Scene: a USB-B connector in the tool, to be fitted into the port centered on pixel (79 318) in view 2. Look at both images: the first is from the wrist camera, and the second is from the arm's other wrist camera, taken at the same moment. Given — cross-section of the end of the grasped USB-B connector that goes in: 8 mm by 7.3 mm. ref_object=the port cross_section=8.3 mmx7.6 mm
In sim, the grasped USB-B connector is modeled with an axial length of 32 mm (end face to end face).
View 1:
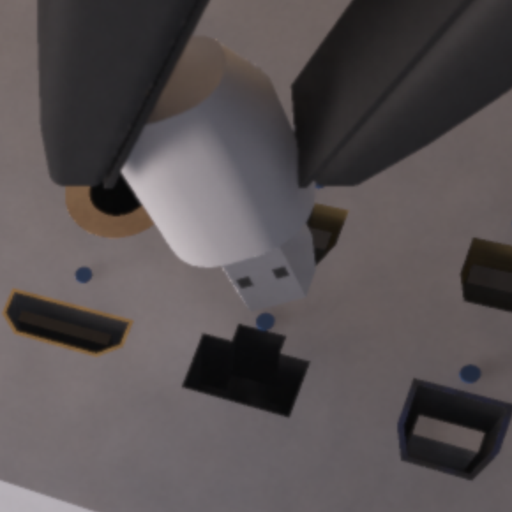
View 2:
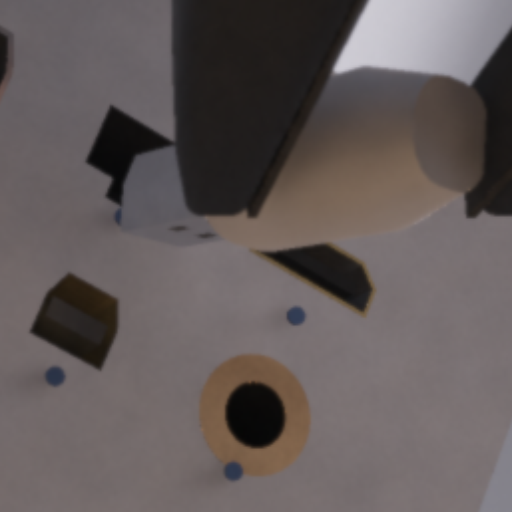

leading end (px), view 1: (275, 276)
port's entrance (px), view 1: (300, 231)
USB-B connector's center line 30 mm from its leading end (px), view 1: (176, 95)
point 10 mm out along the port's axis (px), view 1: (309, 183)
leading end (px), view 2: (152, 201)
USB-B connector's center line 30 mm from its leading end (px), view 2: (428, 139)
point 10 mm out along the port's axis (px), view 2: (119, 290)
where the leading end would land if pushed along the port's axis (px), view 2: (118, 229)
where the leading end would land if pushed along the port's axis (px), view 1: (269, 311)

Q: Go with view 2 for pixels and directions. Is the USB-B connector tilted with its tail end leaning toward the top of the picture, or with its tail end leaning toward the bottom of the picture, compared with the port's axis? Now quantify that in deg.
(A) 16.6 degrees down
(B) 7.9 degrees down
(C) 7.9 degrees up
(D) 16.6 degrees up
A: B

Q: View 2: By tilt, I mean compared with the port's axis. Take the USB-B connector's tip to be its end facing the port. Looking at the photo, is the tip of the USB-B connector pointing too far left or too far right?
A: It's pointing too far left.

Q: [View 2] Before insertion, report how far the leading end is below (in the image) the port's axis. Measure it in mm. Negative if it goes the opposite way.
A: -9.5

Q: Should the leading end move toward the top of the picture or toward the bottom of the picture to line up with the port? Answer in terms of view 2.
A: down

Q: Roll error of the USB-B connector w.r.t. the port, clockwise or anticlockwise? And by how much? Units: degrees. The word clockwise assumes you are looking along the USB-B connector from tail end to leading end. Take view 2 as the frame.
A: anticlockwise, 23.2 degrees

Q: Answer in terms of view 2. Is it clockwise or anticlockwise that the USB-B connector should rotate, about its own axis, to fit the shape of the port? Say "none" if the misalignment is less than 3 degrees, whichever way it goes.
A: clockwise
